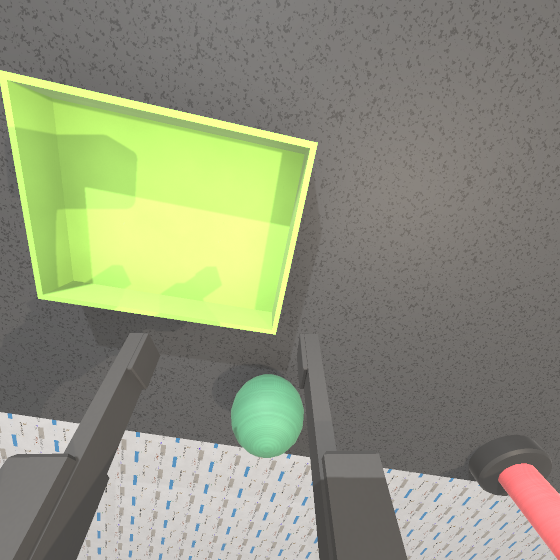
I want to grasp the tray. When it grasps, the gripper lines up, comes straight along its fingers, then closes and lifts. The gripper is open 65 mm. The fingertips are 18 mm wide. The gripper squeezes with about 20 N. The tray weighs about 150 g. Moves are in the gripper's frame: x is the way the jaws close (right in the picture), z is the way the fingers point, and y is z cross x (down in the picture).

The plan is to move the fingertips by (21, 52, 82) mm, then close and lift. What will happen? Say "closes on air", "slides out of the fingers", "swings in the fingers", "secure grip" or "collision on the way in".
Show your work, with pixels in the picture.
Open fingertips: (234, 297) and (310, 297)
Their height above the table: 20 mm
Way in: clear.
The fingers overlap it by 17 mm from their tips.
Width at the pads: 7 mm
Once gripped, the pads press on it head-on.
Weight: about 150 g
Center of mass: (176, 223)
The pads can hold that.
Answer: secure grip

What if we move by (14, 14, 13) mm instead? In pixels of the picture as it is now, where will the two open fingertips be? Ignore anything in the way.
(199, 339) and (320, 340)

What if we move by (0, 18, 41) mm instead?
(188, 304) and (292, 305)

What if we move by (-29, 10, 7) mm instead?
(108, 344) and (239, 345)

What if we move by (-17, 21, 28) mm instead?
(155, 323) and (264, 324)

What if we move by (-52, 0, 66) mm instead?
(112, 257) and (212, 259)

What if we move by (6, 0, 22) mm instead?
(182, 308) and (306, 309)

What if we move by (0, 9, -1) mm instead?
(160, 357) and (296, 357)

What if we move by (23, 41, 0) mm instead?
(218, 386) and (331, 385)
